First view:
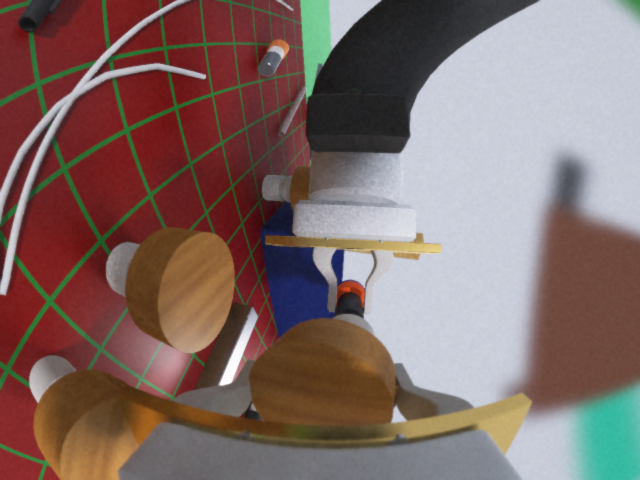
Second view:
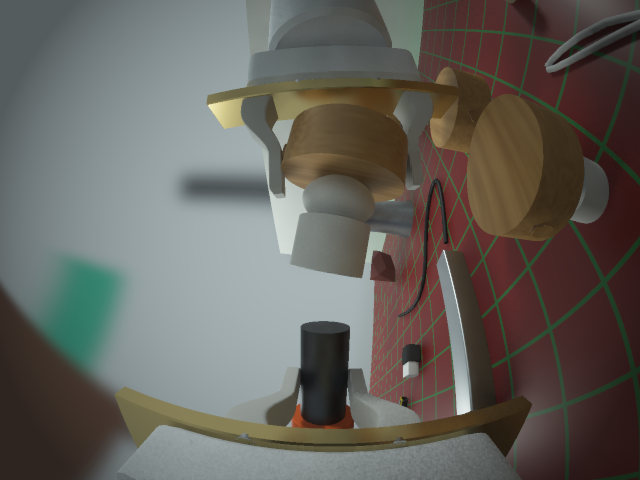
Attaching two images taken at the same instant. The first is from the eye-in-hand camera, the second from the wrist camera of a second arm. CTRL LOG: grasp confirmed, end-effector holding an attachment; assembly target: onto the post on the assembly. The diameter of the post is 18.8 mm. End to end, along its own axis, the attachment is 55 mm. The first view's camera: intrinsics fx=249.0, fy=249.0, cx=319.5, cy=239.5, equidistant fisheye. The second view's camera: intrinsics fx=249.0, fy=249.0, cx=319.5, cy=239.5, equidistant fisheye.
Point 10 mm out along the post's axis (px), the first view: [348, 330]
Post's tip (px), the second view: [325, 326]
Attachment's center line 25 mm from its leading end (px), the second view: [337, 207]
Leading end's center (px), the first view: [348, 338]
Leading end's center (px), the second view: [325, 271]
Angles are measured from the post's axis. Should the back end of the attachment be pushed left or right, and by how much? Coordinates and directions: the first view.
Right, 10°
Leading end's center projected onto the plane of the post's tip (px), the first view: [349, 323]
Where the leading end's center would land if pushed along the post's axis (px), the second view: [324, 326]
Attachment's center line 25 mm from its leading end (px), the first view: [337, 362]
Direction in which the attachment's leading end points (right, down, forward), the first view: [0.29, -0.05, 0.96]
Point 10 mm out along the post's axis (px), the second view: [325, 301]
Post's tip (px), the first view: [348, 323]
